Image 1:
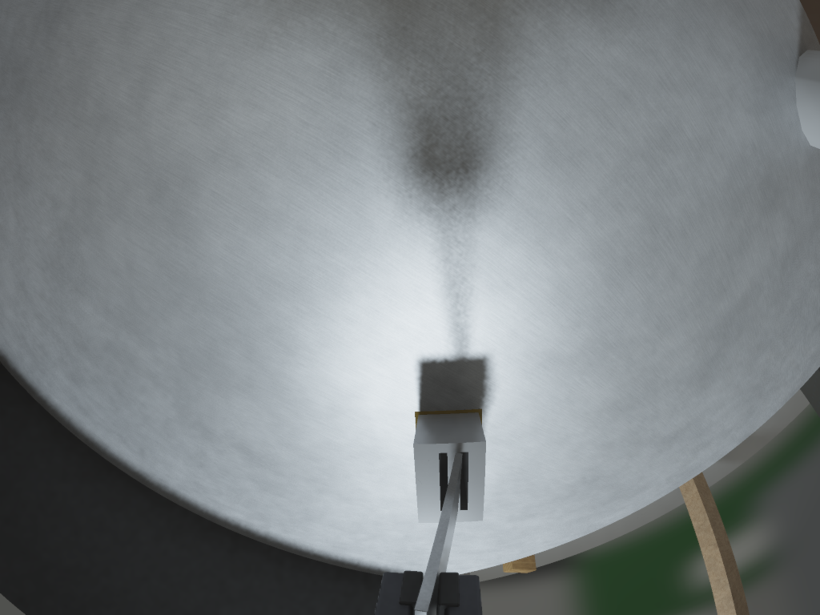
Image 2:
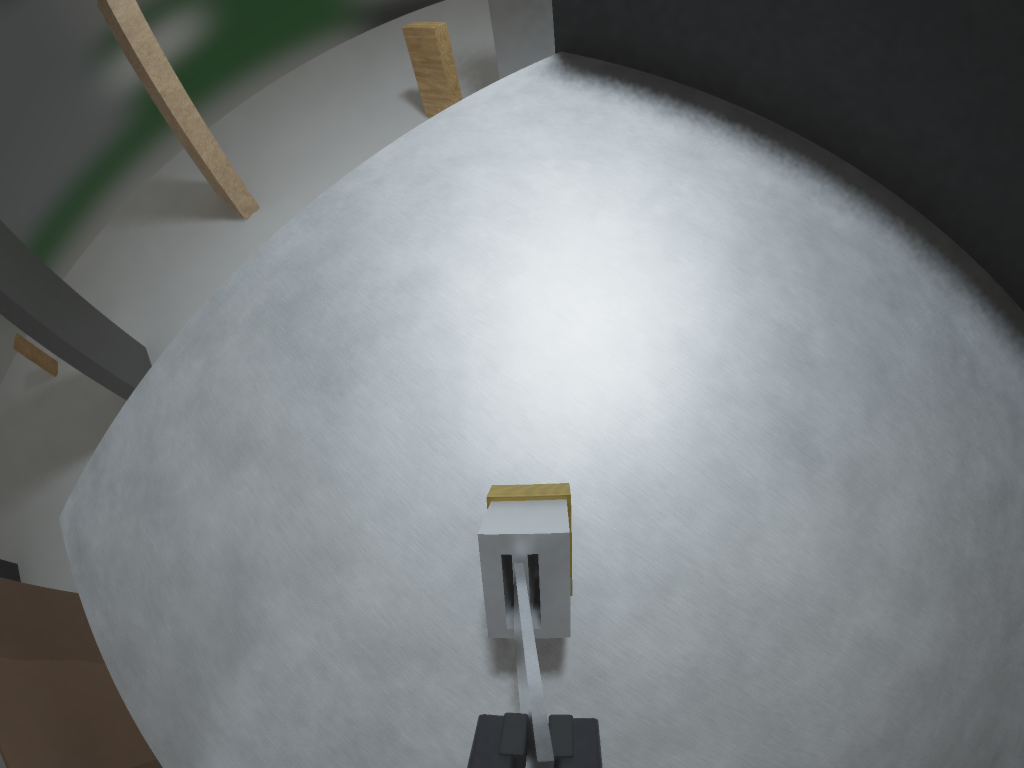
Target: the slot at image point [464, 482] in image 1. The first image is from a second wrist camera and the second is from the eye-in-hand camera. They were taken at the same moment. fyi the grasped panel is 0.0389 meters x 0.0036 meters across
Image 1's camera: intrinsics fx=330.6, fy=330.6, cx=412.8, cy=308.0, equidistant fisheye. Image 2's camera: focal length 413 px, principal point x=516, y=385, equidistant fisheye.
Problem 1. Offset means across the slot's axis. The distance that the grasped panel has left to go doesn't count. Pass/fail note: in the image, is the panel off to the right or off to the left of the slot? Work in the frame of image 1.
Off to the left

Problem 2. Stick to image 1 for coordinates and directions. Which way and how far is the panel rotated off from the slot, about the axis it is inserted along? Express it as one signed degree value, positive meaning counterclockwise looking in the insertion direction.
-3°

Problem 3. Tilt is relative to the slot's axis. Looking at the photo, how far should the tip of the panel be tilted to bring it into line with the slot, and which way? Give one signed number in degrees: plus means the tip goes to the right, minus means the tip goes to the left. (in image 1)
-8°

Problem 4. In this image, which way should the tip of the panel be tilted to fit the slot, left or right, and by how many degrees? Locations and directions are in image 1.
Left, 8 degrees

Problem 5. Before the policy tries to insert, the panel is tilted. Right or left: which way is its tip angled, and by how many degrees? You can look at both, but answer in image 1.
Right, 8 degrees

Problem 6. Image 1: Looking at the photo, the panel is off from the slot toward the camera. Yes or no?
Yes

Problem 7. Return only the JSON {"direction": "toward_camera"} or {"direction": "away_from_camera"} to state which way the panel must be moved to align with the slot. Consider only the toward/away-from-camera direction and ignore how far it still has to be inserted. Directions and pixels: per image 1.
{"direction": "away_from_camera"}

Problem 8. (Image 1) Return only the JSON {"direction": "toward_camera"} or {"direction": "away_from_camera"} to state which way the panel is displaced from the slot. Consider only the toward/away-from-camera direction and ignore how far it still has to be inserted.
{"direction": "toward_camera"}
